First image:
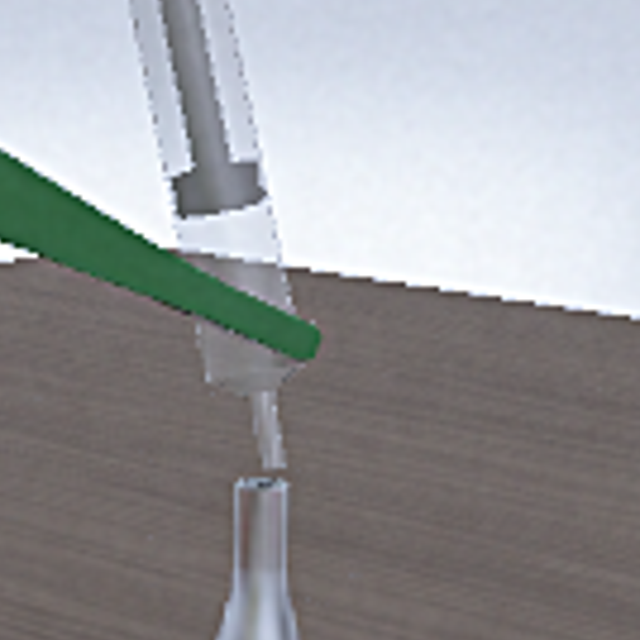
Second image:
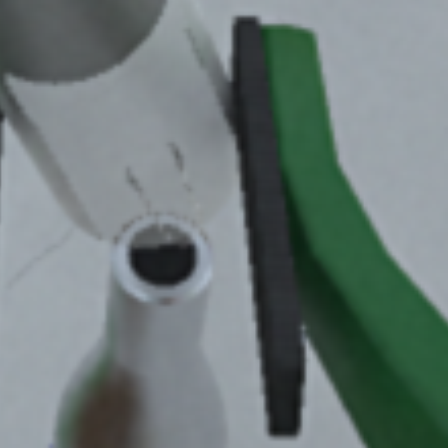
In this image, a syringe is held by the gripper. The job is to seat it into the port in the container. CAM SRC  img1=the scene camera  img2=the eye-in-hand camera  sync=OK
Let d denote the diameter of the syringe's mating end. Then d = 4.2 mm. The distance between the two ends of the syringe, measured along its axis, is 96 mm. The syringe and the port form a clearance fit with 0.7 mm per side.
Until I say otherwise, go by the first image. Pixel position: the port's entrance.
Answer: [262, 482]
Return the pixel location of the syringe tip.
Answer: [275, 469]
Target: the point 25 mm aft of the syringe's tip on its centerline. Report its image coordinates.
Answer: [241, 304]
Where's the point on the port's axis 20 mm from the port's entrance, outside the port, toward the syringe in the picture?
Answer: [264, 349]
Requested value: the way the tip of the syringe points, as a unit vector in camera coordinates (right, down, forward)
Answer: [0.19, 0.97, -0.13]
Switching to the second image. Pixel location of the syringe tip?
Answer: [183, 224]
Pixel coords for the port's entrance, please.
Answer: [162, 255]
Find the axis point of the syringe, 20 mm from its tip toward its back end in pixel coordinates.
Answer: [129, 117]
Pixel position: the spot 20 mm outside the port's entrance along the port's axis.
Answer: [180, 114]
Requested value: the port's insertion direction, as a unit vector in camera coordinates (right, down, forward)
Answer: [-0.02, 0.65, 0.76]
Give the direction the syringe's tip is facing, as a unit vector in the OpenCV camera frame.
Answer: [0.24, 0.53, 0.82]
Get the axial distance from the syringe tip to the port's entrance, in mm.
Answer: 2
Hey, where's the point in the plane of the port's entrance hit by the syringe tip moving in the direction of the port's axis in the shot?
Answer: [181, 239]
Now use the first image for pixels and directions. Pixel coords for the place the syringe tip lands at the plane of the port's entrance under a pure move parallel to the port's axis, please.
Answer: [274, 484]
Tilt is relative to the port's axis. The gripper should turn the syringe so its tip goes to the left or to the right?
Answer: So the tip goes to the left.
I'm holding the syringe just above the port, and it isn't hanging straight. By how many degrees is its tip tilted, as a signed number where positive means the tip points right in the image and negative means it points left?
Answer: 13°
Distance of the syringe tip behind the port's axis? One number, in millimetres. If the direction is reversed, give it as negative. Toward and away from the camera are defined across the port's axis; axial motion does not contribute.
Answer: -1
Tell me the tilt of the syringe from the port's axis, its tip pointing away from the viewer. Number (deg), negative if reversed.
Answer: -11
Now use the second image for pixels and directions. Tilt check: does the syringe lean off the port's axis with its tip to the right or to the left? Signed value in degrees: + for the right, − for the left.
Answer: 14
